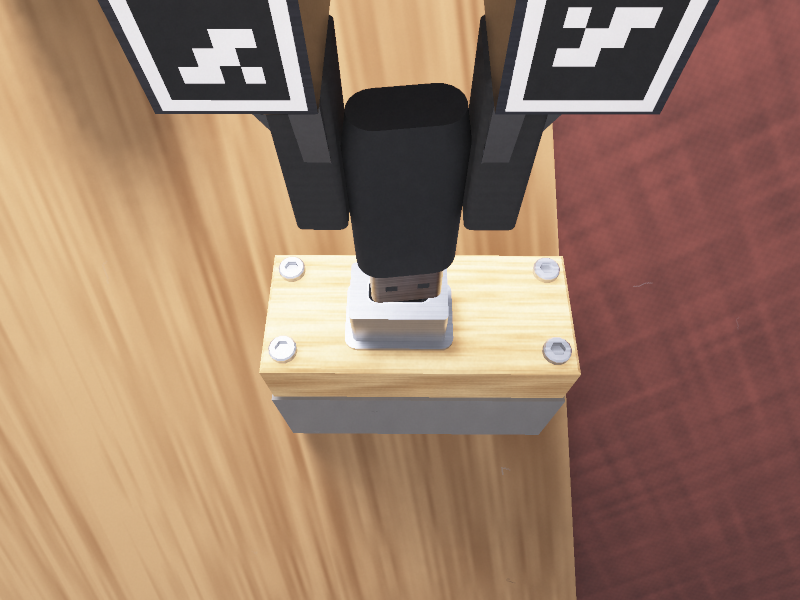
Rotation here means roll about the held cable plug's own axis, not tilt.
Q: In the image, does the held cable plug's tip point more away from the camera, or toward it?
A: Away
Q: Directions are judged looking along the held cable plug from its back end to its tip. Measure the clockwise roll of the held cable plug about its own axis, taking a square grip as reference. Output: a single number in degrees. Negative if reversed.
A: -7
